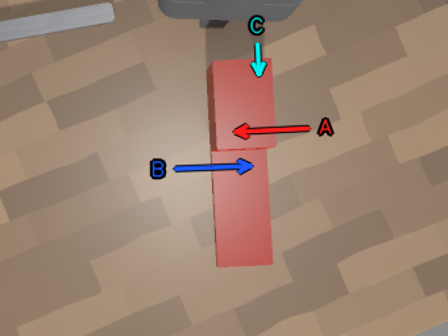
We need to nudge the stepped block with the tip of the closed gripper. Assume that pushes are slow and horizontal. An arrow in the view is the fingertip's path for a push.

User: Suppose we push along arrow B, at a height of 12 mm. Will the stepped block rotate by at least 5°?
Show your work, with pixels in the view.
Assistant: The push goes from (176, 168) to (250, 166).
In the view, it goes mostly right.
The center of mass is at (239, 130).
The push's line passes below the center of mass.
Pushing right, below the center of mass, turns it counterclockwise.
Answer: Yes
